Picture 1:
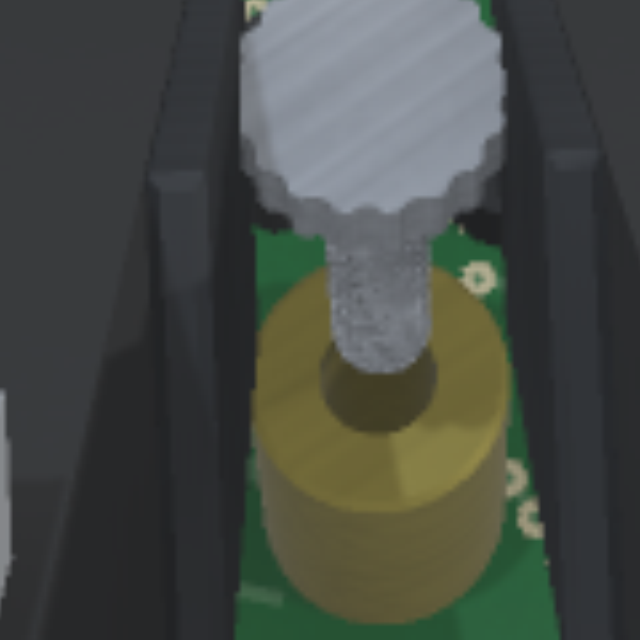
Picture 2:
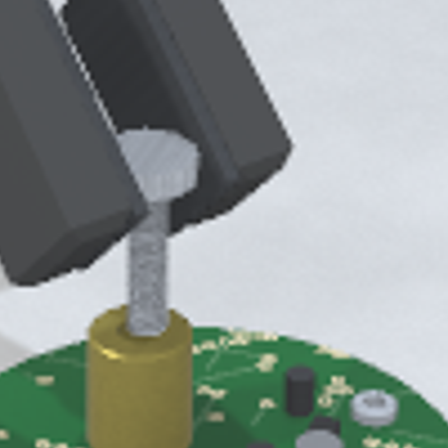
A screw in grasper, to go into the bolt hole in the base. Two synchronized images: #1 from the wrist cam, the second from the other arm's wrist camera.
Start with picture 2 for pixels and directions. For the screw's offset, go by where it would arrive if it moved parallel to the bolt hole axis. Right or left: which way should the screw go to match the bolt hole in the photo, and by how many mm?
Left, 0.9 mm
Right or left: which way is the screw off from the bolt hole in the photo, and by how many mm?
Right, 0.9 mm
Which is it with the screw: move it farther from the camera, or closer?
Move it farther from the camera, 1.6 mm.
